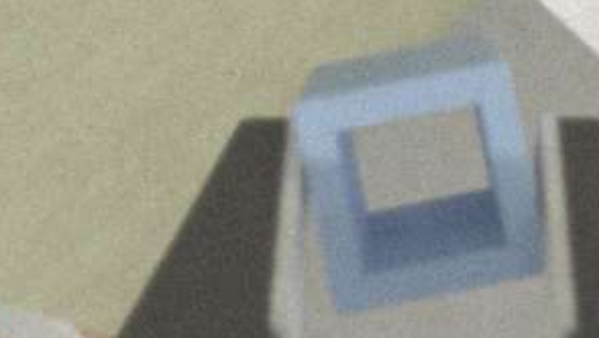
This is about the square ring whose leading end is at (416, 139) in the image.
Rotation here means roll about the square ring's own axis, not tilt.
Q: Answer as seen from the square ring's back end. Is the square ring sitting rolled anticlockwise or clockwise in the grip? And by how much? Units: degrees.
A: 11° anticlockwise

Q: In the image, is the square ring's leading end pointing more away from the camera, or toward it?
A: Away

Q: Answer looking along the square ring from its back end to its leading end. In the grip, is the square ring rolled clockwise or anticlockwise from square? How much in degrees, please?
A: 11° anticlockwise

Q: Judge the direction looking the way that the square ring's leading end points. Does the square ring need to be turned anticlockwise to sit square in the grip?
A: No
